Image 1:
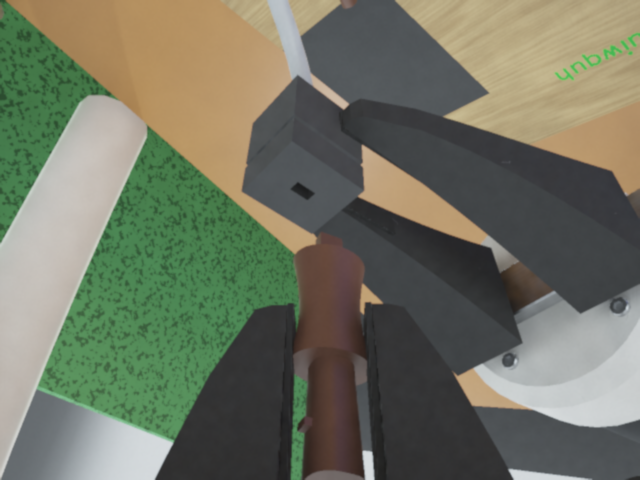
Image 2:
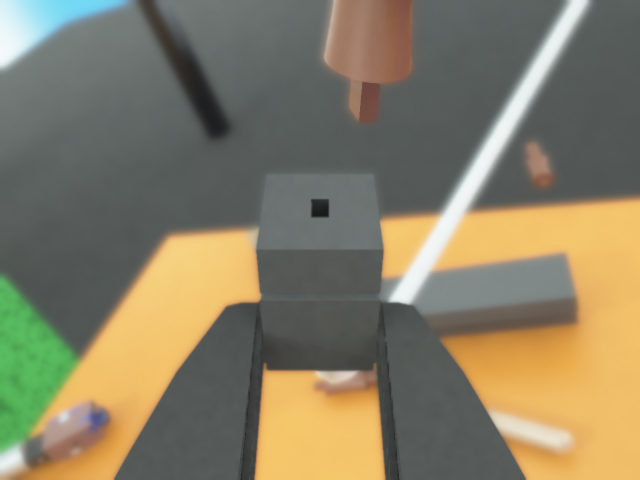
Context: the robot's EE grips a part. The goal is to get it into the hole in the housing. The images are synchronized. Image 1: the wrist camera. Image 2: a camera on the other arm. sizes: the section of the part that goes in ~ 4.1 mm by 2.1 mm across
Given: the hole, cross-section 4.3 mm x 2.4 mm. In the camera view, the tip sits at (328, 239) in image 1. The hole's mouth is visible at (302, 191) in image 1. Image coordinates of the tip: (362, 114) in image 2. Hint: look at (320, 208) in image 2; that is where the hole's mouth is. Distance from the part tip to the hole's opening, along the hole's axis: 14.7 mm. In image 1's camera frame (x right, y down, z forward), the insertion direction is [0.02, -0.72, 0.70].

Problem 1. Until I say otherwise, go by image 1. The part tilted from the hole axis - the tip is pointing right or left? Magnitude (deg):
1° left
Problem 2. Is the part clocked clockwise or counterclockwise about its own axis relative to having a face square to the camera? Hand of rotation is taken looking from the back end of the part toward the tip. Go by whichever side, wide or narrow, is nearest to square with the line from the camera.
Clockwise
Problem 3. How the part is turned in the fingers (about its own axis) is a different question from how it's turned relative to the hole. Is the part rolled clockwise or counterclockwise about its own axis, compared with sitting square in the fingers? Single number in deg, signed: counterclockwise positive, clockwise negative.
-27
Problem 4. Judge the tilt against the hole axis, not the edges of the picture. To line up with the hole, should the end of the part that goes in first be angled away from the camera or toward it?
toward
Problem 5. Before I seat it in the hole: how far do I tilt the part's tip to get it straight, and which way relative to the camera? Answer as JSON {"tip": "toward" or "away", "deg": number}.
{"tip": "toward", "deg": 2}
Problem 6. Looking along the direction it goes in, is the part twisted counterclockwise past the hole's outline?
Yes.
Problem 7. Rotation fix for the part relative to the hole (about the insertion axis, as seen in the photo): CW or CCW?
CW
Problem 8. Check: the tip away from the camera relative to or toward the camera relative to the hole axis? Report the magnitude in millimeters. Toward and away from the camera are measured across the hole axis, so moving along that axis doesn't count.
2.2 mm toward
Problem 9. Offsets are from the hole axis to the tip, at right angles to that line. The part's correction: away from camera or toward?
Away from the camera.
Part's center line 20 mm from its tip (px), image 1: (330, 333)
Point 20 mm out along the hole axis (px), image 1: (298, 269)
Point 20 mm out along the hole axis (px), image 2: (320, 61)
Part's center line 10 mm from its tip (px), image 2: (370, 26)
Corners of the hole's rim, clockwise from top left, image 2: (311, 198), (328, 198), (329, 217), (310, 217)
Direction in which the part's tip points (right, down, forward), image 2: [-0.04, 0.80, 0.60]
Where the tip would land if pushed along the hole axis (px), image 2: (357, 219)
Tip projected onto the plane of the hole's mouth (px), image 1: (329, 183)
